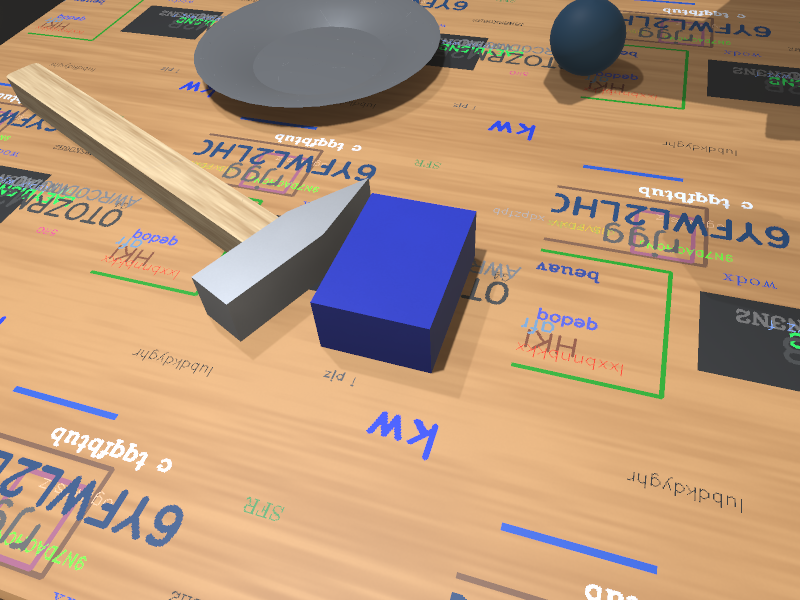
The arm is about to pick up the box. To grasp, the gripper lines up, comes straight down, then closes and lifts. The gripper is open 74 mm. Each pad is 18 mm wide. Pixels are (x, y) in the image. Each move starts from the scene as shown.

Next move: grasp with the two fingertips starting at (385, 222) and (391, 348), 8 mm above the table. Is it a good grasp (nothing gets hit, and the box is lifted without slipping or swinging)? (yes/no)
no

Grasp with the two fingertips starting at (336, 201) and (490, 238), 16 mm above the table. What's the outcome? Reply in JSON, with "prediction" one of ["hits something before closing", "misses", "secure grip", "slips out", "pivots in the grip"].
{"prediction": "hits something before closing"}
